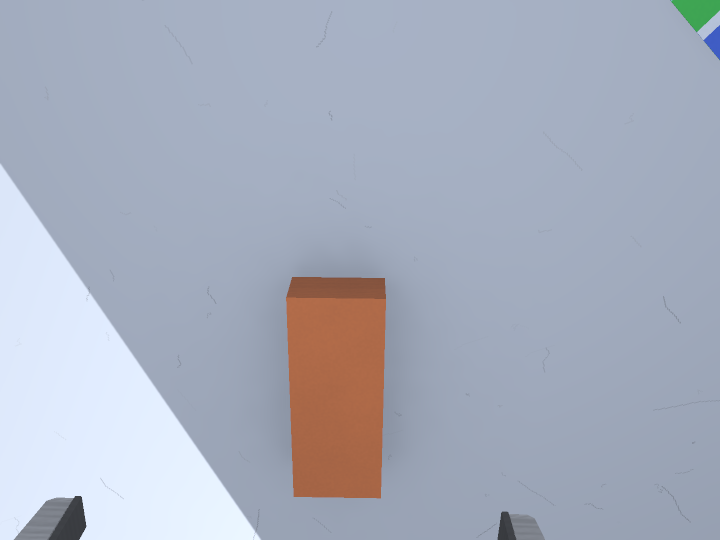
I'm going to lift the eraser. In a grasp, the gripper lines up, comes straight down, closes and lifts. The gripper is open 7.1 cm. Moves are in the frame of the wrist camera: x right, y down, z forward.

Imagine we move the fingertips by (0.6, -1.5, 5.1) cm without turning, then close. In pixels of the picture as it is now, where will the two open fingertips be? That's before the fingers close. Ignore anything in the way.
(195, 374) and (479, 385)

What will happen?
It's held firmly, and lifts cleanly.

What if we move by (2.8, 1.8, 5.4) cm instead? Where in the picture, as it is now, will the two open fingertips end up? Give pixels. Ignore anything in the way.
(286, 501) and (564, 511)

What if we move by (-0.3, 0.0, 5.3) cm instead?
(161, 433) and (441, 443)

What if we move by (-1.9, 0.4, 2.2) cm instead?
(36, 491) and (381, 504)

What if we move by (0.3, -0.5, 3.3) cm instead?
(161, 430) and (478, 442)

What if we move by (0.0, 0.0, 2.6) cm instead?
(137, 464) and (472, 477)
